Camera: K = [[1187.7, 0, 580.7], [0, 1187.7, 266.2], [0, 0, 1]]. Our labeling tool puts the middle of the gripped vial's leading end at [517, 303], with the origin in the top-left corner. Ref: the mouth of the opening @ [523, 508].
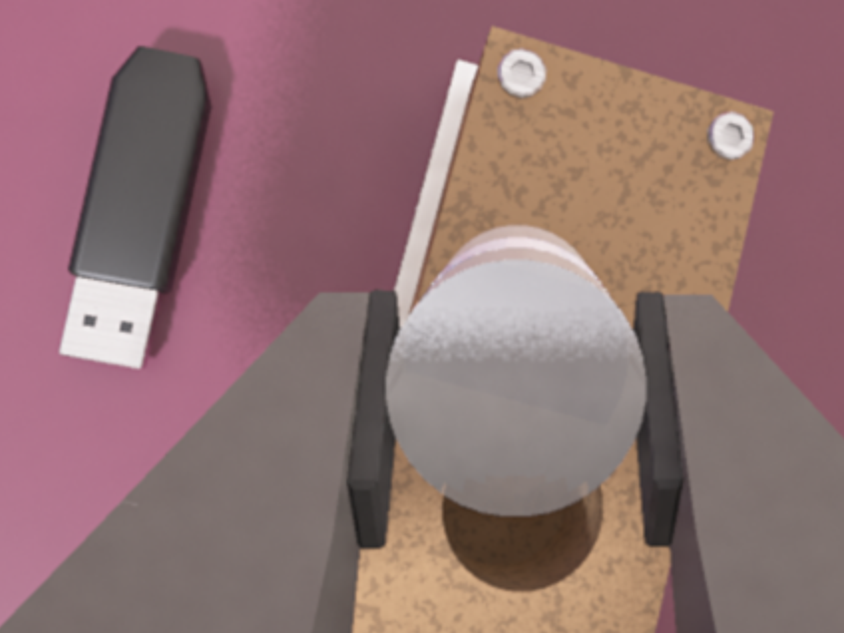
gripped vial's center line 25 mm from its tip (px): [517, 330]
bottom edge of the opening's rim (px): [523, 592]
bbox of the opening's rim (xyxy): [442, 426, 603, 591]
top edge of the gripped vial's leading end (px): [517, 233]

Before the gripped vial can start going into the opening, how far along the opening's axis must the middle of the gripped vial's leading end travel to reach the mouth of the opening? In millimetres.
Can't tell exactly when looking along the axis: roughly 3 to 20 mm. A look from the side would settle it.
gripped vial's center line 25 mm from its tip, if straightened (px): [549, 284]
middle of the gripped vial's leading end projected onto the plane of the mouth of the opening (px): [507, 309]

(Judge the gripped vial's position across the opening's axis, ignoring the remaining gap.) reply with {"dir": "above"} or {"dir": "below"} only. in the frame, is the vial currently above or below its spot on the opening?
{"dir": "above"}

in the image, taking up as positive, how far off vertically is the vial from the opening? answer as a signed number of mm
+26.0 mm

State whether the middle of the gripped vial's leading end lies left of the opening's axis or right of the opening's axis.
left

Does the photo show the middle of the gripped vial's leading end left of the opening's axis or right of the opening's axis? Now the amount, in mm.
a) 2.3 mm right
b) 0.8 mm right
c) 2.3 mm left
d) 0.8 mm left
c

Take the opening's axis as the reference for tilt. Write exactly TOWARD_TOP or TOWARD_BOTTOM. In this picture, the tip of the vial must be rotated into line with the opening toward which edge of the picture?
TOWARD_BOTTOM

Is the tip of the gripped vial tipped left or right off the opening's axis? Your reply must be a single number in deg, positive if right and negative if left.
+7

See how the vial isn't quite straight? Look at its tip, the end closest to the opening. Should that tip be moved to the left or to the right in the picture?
Left
